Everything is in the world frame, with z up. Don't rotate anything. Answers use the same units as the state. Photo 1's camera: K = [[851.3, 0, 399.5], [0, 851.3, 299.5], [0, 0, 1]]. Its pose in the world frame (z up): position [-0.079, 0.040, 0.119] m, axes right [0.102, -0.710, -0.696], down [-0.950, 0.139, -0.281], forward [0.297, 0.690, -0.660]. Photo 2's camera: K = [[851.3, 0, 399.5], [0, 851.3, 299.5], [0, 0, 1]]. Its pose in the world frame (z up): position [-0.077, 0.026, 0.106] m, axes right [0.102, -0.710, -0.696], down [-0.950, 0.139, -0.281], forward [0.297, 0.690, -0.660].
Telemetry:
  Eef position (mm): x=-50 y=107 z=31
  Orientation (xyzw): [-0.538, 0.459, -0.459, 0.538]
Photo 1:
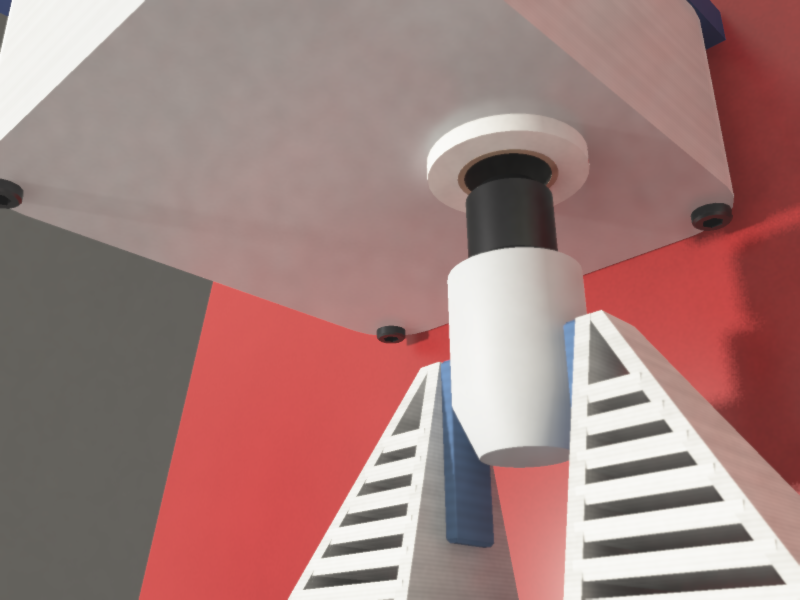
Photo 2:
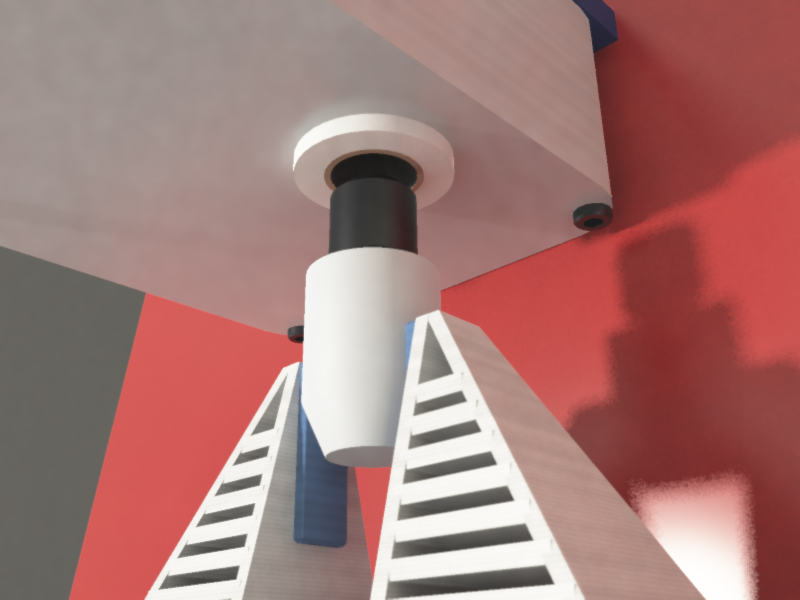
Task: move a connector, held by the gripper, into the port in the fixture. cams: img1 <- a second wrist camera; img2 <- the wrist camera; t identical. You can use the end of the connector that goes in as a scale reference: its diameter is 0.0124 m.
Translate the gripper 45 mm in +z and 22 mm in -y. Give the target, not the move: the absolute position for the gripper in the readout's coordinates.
x=-50 y=85 z=76
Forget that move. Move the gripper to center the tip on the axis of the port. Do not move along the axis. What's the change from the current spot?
x=0 y=0 z=0
